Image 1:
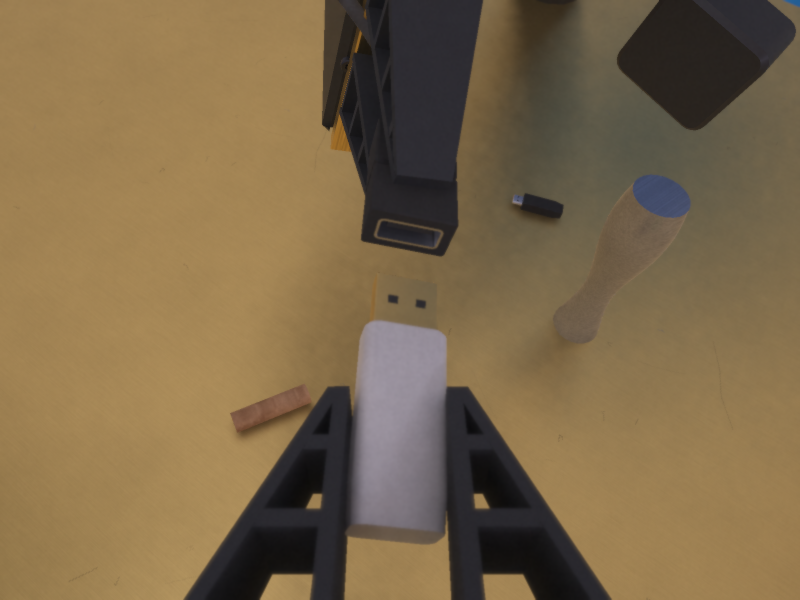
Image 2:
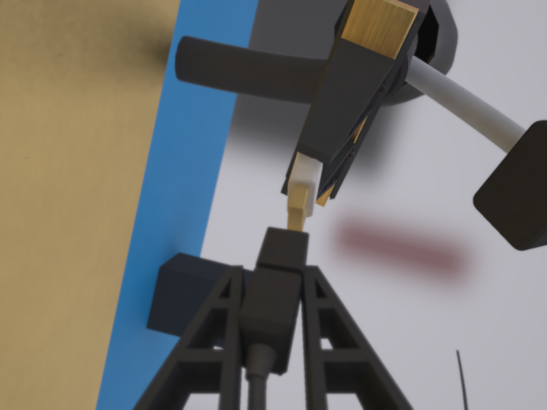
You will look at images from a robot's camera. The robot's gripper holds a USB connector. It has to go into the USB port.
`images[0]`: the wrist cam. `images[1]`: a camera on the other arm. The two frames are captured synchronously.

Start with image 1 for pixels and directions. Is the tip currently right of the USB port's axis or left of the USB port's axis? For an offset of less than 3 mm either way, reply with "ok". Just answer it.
ok
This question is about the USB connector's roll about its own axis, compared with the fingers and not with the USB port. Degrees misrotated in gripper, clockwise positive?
+14°
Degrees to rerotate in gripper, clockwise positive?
-14°
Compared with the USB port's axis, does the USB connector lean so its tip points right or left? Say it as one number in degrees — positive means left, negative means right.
0
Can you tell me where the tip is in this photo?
[405, 283]
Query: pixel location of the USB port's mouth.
[408, 234]
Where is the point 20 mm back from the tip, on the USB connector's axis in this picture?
[401, 376]
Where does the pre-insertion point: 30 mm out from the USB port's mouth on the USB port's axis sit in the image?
[403, 361]
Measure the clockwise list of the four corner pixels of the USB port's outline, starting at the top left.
[381, 219], [441, 231], [434, 247], [375, 236]
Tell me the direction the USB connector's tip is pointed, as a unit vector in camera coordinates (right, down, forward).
[0.04, -0.81, 0.58]
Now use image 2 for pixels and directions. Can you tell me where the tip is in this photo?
[294, 223]
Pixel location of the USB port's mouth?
[286, 254]
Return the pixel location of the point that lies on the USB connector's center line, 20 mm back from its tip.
[304, 185]
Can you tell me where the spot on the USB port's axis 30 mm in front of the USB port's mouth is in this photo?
[303, 189]
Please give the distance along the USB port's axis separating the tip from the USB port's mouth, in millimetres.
13.0
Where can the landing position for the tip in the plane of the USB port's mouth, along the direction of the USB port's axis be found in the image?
[287, 255]
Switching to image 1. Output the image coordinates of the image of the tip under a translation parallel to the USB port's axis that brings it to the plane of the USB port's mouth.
[407, 233]
